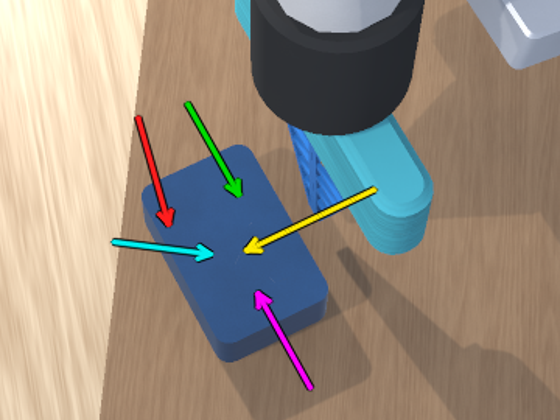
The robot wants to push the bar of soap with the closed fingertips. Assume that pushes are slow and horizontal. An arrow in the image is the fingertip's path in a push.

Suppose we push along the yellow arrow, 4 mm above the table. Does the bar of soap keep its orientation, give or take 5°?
Yes
